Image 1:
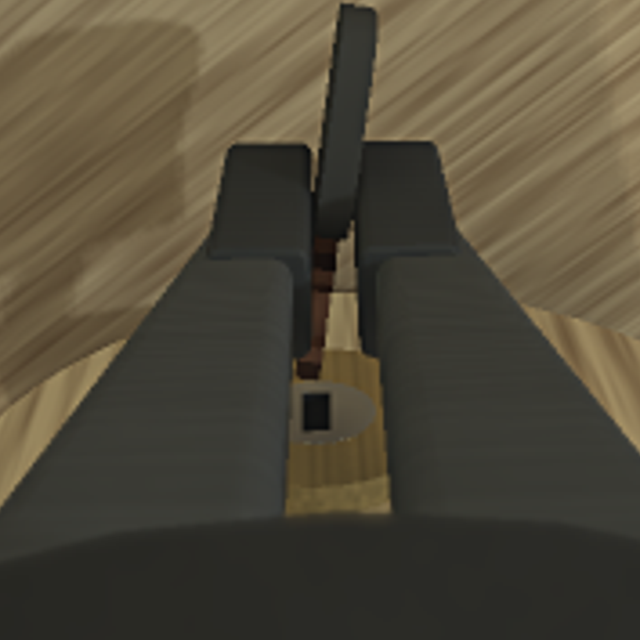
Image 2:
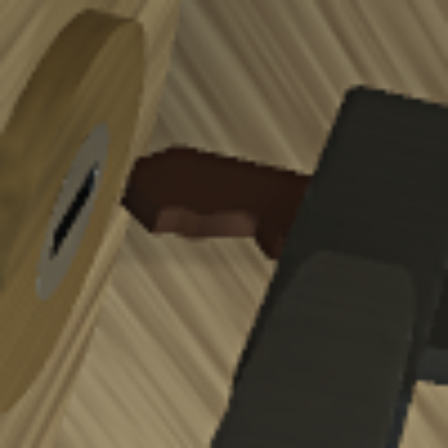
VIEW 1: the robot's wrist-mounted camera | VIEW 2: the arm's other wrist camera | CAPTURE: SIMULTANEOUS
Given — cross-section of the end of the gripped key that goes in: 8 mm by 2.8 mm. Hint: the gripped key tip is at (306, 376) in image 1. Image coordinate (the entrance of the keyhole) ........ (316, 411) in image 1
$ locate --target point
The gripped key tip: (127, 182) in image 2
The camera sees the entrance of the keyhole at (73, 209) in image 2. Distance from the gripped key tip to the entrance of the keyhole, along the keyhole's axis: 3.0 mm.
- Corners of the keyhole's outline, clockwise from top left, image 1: (301, 393), (330, 392), (331, 430), (301, 431)
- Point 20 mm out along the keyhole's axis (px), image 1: (312, 256)
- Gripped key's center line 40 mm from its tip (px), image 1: (353, 42)
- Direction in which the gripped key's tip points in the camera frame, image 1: [-0.14, 0.98, 0.17]
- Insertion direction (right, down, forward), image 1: [0.01, 0.94, 0.34]
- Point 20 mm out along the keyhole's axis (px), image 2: (321, 264)
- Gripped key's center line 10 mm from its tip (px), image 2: (249, 208)
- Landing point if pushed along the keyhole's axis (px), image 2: (90, 173)
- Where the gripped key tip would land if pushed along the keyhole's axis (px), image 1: (307, 398)

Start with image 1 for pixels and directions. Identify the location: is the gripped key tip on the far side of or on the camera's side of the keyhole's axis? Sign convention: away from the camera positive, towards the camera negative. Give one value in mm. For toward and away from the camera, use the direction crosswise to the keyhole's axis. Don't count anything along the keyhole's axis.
3

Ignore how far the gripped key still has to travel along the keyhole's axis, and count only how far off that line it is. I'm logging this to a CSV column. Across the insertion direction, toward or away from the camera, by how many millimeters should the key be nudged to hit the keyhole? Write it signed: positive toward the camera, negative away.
3

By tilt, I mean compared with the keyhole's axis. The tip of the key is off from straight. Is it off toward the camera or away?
toward

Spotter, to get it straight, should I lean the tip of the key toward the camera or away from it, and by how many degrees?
Away from the camera, 10°

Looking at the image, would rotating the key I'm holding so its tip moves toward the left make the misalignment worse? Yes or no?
Yes

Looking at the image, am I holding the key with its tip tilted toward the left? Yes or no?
Yes

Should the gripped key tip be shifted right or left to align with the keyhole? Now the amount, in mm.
Right, 1 mm

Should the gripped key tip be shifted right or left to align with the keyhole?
Right

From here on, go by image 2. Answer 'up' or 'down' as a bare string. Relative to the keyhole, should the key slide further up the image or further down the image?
down

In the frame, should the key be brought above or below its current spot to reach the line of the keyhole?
Below
